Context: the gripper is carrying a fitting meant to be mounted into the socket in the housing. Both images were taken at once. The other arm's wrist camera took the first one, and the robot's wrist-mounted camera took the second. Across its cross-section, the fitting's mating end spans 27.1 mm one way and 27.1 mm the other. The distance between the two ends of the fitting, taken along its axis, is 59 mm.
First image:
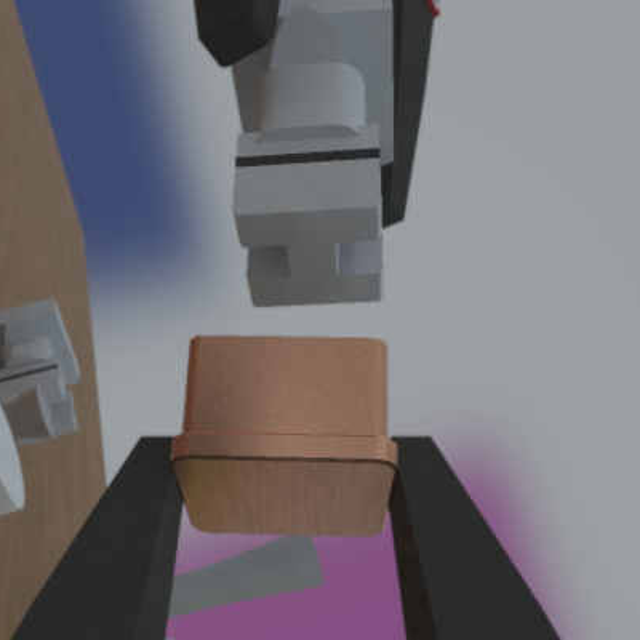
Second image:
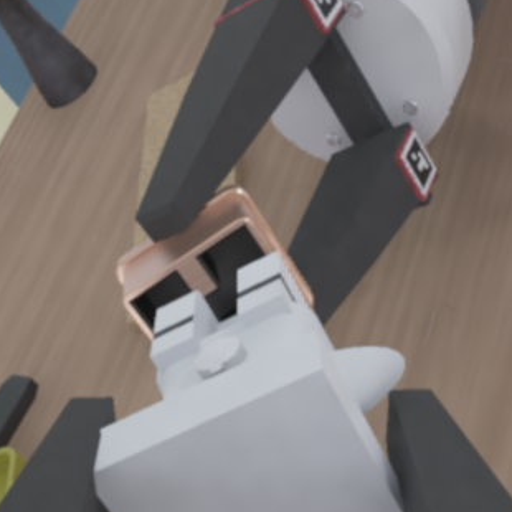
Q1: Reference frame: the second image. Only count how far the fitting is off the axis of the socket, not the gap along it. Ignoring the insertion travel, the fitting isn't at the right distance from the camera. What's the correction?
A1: Move it farther from the camera.
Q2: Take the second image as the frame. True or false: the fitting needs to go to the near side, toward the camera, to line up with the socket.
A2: False
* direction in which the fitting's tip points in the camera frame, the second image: [-0.04, -0.55, 0.83]
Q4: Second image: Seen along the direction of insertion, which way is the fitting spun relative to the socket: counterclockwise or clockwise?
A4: It's spun clockwise.
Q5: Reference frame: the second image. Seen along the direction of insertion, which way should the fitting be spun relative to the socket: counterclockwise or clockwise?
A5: It should be spun counterclockwise.
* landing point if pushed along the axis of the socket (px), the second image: (236, 291)
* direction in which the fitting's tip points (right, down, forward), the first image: [-0.03, 0.87, -0.50]
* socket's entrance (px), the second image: (225, 317)
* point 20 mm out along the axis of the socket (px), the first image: (293, 293)
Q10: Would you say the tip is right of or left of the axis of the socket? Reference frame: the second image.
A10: right
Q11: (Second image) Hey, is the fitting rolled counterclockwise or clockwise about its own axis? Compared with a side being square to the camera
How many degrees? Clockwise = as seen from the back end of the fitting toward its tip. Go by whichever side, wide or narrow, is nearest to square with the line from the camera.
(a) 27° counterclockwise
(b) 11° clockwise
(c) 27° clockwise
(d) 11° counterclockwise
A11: a
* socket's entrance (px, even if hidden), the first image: (290, 383)
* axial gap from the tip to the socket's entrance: 23.7 mm
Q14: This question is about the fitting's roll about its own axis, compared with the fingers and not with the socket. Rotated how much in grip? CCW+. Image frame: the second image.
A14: +26°
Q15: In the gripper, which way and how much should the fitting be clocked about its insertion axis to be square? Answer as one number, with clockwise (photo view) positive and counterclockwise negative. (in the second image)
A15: 26°
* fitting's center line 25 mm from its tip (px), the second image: (250, 394)
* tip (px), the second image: (248, 331)
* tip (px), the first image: (312, 260)
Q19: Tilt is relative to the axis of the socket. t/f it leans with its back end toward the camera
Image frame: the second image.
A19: false
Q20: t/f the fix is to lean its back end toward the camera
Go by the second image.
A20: true
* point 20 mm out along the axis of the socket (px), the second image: (233, 352)
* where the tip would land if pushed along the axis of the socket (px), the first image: (308, 368)
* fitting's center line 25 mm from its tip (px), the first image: (313, 169)
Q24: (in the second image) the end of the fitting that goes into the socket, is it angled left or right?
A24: right
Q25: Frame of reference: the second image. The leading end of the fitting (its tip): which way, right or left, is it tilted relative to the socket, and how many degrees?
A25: Right, 7°
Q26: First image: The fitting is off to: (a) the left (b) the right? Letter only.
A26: b
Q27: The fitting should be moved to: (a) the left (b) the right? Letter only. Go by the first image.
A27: a
